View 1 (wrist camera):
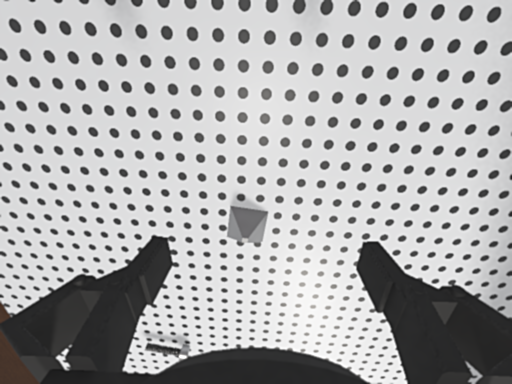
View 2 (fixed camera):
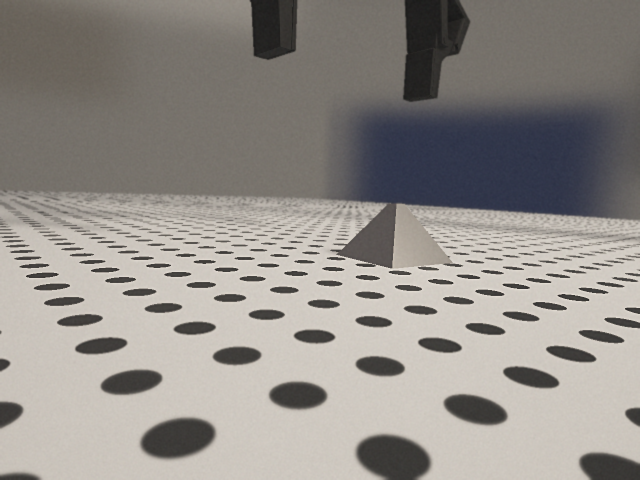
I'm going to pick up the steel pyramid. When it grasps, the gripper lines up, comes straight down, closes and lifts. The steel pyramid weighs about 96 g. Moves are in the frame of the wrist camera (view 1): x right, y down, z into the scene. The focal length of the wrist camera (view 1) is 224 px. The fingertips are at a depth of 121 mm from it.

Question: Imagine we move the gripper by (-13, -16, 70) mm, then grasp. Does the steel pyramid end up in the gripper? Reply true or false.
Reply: false

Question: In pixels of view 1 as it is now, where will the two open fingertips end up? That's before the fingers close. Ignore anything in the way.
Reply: (186, 210) and (305, 212)

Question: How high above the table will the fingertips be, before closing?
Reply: 17 mm

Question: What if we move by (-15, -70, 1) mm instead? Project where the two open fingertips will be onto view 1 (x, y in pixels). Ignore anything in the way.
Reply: (143, 123) and (329, 124)

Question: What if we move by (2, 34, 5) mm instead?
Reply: (178, 308) and (358, 314)

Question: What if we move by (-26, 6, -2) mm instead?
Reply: (121, 261) and (309, 266)

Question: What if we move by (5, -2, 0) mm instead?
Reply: (179, 247) and (367, 252)
